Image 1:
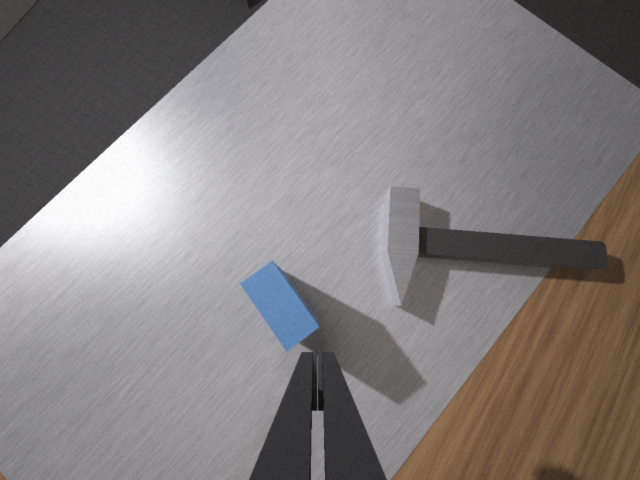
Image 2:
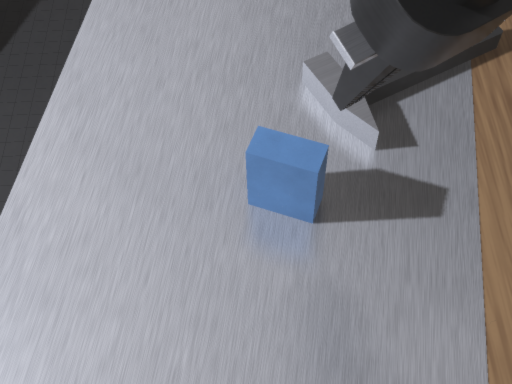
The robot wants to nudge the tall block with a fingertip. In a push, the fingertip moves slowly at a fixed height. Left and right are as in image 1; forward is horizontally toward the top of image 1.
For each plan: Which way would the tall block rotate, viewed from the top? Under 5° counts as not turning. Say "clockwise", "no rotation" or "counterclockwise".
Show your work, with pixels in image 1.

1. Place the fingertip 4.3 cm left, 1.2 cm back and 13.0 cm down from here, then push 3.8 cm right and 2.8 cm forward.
Center of mass: (284, 304)
Path: (268, 348) to (312, 316)
Looking along the push, its line passes 2.2 cm right of the center of mass.
Pushing on the right turns it counterclockwise.
Answer: counterclockwise
